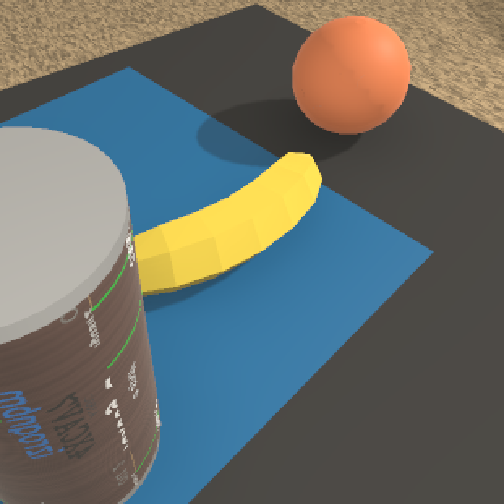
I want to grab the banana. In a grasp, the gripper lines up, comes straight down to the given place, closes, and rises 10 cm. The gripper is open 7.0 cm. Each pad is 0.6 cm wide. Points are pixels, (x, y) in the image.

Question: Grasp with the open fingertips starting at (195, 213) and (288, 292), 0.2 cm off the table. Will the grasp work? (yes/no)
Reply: yes
